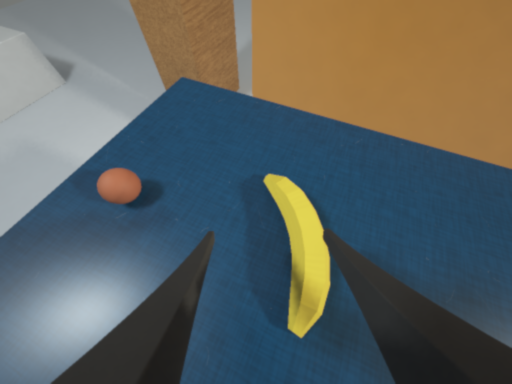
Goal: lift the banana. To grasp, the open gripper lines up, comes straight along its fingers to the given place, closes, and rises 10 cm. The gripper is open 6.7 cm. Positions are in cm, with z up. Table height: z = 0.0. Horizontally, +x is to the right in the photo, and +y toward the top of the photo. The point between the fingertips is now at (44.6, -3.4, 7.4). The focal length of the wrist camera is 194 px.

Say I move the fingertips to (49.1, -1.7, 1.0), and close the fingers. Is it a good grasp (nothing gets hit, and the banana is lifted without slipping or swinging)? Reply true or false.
true

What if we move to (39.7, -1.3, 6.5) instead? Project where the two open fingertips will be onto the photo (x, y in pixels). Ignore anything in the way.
(148, 211) and (244, 209)

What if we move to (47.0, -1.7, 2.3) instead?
(253, 234) and (328, 233)

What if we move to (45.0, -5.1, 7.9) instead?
(215, 263) and (337, 260)

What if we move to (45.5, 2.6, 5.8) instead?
(235, 171) and (314, 170)

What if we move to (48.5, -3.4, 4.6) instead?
(274, 247) and (364, 245)

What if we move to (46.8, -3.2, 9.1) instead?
(249, 222) and (371, 219)

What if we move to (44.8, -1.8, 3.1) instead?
(227, 232) and (306, 230)
